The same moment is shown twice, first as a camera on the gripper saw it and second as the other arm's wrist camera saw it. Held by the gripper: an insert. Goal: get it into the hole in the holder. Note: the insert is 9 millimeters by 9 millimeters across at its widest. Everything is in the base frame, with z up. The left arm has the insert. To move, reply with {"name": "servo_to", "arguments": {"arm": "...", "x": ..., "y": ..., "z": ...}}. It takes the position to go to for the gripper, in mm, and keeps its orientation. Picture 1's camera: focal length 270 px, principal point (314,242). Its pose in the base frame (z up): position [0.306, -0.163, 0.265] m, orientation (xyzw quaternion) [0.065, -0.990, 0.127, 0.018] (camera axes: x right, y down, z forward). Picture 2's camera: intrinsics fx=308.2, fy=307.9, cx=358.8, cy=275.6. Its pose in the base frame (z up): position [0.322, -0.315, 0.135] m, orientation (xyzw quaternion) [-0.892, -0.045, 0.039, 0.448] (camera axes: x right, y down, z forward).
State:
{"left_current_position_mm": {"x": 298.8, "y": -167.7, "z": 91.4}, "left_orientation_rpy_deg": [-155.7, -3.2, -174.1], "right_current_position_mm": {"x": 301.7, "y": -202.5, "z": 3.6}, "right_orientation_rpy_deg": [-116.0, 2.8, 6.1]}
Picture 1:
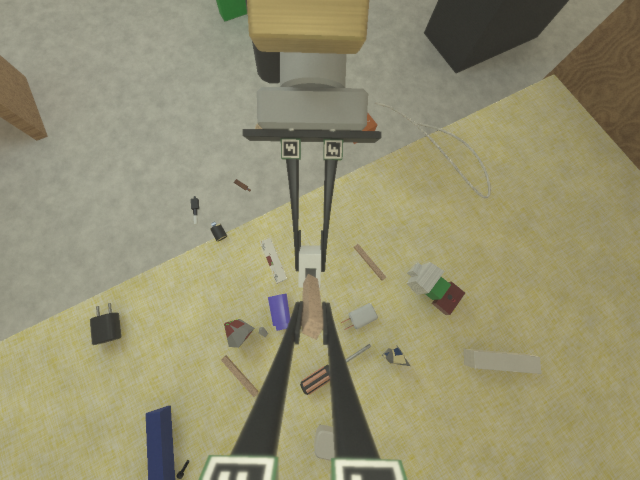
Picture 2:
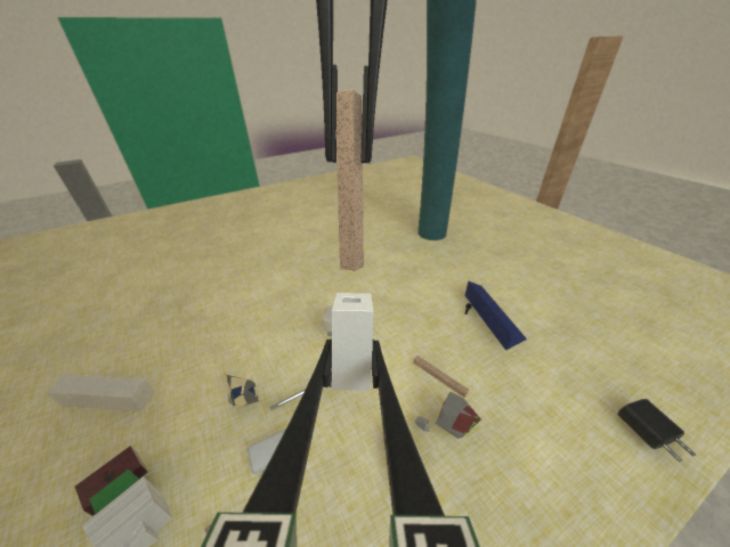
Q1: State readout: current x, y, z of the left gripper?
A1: {"x": 298.8, "y": -167.7, "z": 91.4}
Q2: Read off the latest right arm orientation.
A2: [-116.0, 2.8, 6.1]
